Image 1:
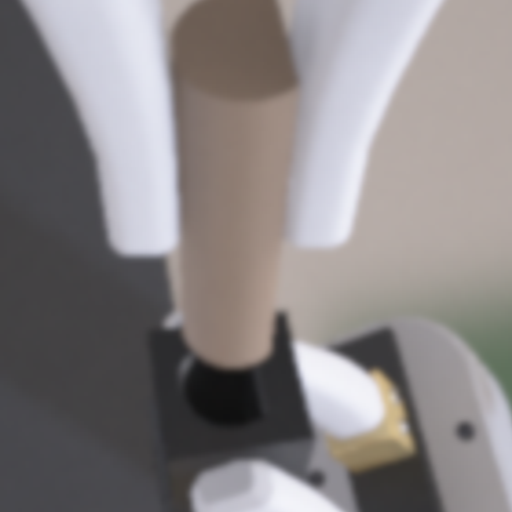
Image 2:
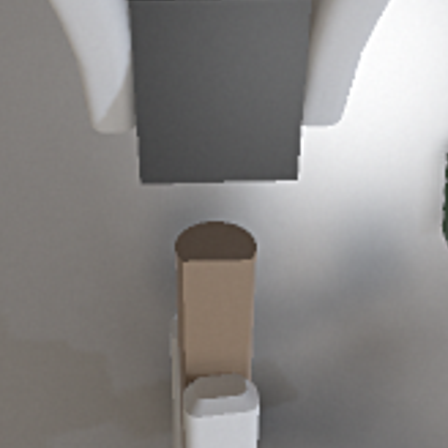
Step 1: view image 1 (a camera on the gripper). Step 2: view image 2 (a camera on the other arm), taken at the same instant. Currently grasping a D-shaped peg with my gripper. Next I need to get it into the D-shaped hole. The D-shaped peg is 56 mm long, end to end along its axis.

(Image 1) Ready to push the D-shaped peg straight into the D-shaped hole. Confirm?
Yes. It's lined up and straight, so push it straight in.
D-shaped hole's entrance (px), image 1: (229, 382)
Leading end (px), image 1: (232, 321)
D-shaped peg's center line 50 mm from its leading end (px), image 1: (243, 87)
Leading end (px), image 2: (215, 245)
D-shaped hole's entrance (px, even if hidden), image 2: (215, 141)
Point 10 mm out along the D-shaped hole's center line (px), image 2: (215, 192)
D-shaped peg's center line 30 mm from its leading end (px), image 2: (215, 364)
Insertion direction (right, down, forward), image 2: [-0.03, -0.81, -0.59]
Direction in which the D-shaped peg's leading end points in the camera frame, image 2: [-0.03, -0.81, -0.59]
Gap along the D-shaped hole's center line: 21 mm
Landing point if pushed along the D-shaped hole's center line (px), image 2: (216, 141)
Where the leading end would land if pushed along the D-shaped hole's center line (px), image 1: (230, 383)
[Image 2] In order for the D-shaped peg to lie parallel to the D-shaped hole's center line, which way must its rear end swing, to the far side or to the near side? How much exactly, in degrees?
0.0 deg
